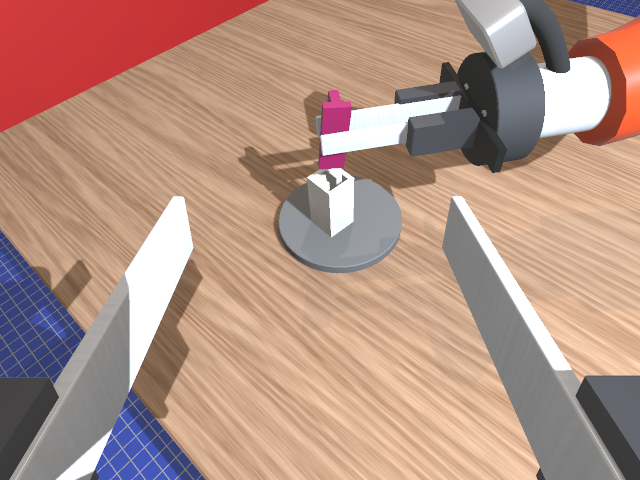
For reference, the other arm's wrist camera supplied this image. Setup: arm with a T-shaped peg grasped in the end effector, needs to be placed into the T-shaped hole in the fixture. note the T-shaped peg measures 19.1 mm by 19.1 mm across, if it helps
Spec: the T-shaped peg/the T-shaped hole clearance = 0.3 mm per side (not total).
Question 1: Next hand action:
Swing the T-shaped peg's top 6° to the left and 2° further from the camera, pivoting on its leading end. Roll it 33° anticlockwise, as seen from its top. Then push it straight in.
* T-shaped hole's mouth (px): [330, 177]
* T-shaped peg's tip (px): [329, 160]
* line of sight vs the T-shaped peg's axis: 47°
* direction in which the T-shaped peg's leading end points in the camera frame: [-0.05, 0.59, 0.81]
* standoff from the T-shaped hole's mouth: 18.3 mm
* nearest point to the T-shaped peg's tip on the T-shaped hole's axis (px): [329, 160]
